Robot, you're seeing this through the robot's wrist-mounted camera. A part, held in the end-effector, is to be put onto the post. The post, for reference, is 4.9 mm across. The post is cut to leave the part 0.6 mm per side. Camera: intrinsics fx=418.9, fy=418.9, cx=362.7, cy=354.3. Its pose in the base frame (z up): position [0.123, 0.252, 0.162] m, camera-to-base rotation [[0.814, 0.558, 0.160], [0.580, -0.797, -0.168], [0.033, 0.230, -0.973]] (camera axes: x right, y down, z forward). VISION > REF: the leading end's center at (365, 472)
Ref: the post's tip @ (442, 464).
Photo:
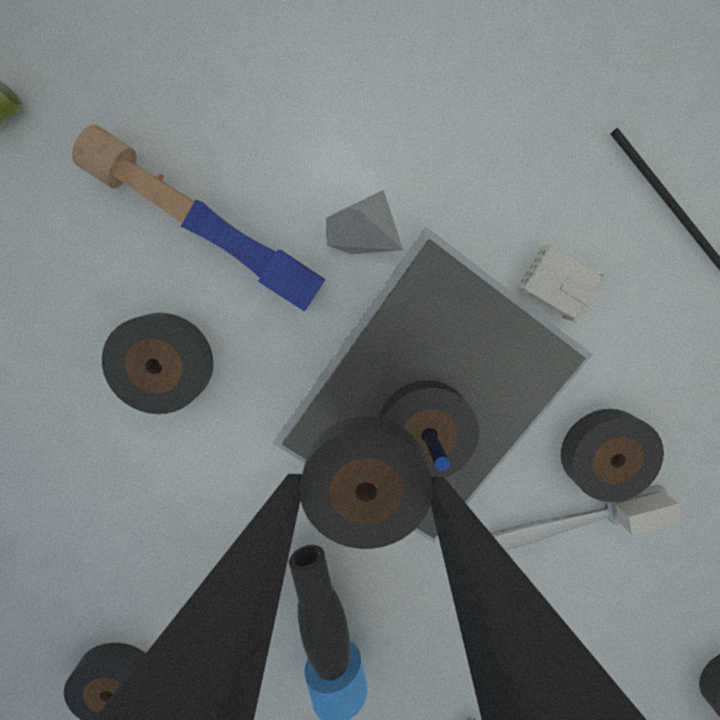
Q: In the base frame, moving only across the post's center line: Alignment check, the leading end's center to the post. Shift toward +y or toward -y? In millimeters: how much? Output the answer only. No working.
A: +y, 13.6 mm
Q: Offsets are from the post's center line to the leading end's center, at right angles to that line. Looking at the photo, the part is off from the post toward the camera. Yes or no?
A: Yes
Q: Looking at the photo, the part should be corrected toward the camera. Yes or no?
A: No
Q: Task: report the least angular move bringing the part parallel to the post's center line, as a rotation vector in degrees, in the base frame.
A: [-2, 1, 0]
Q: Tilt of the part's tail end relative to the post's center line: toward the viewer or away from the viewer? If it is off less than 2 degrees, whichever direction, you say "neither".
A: neither
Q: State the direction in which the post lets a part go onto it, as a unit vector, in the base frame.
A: [0.00, 0.00, -1.00]
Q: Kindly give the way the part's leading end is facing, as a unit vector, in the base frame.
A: [0.01, 0.03, -1.00]
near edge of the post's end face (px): (440, 457)
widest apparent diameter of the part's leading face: 122 px
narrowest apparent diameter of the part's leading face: 110 px
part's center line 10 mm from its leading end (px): (366, 490)
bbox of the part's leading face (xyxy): [304, 415, 426, 525]
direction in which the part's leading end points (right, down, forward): [-0.01, -0.24, 0.97]
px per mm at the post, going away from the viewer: 2.8
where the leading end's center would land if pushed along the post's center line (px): (364, 461)
